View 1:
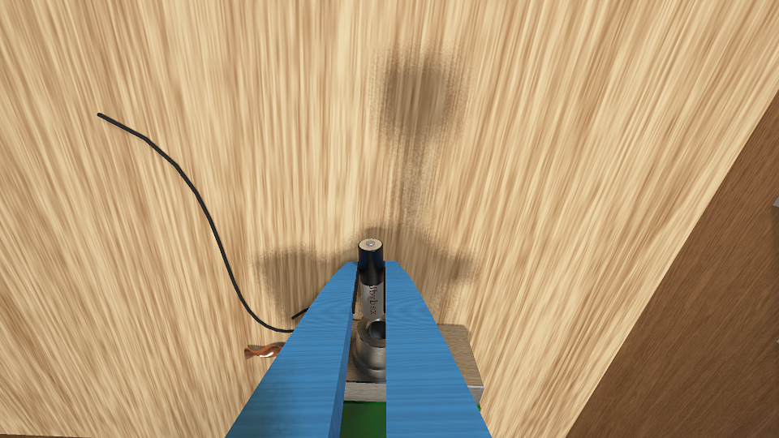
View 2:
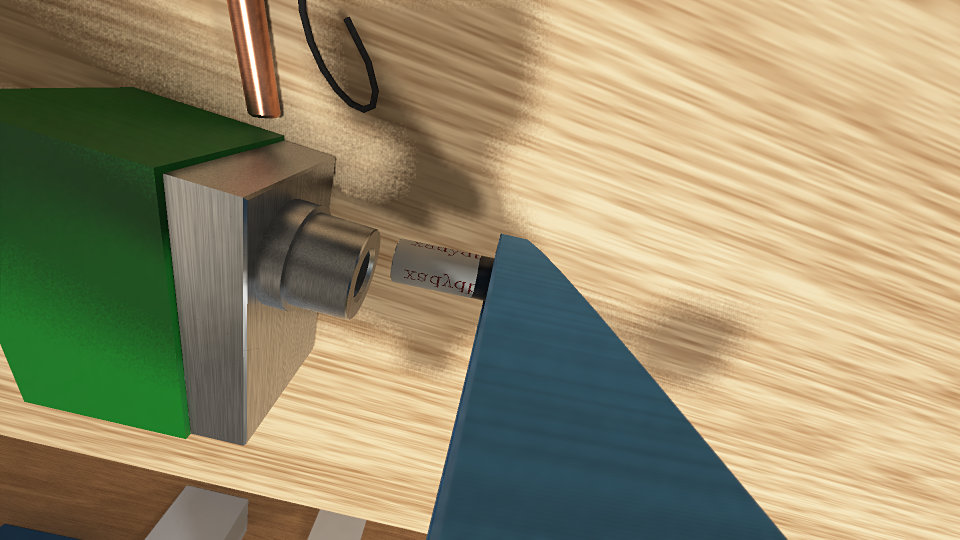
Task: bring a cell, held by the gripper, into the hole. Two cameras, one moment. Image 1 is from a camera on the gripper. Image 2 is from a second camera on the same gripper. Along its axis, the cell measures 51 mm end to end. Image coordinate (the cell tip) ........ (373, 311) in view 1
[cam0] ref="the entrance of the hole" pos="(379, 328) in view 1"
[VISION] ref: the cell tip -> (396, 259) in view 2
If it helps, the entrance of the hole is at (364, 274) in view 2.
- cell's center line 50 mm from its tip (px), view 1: (370, 244)
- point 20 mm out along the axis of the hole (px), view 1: (382, 303)
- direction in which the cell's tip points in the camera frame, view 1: [0.01, 0.90, 0.43]
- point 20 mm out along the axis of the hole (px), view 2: (427, 292)
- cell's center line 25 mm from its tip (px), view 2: (472, 275)
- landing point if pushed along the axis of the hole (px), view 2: (373, 253)
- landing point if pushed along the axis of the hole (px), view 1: (372, 320)
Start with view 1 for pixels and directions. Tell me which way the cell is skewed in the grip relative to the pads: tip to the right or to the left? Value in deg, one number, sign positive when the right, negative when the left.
0
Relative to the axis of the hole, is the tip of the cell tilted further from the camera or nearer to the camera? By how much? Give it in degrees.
0 degrees
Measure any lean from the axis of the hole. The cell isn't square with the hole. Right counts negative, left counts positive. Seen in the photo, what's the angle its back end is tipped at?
5°
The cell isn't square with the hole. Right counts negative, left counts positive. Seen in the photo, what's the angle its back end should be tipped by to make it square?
-5°
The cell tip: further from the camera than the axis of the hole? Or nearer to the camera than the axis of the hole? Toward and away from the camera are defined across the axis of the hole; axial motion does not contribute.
further
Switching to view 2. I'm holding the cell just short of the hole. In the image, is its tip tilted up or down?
Down
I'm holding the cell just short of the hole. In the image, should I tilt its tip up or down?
Up
